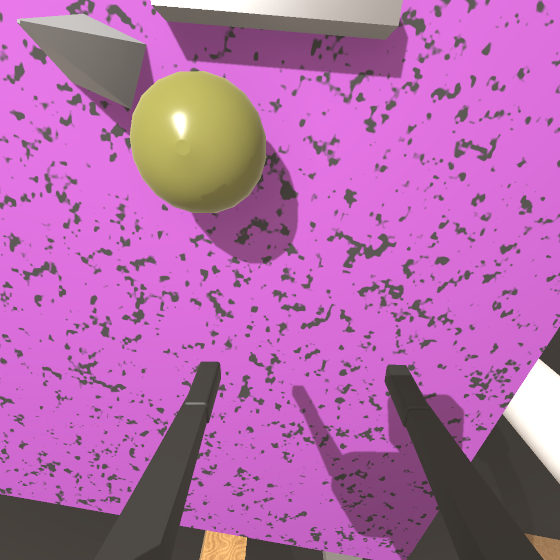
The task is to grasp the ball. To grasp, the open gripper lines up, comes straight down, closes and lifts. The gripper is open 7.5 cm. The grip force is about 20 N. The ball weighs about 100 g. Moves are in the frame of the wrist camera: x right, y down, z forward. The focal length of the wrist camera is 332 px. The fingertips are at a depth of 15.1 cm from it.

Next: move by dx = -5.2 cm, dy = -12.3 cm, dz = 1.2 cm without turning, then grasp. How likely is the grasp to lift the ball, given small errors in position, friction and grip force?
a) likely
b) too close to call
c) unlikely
a
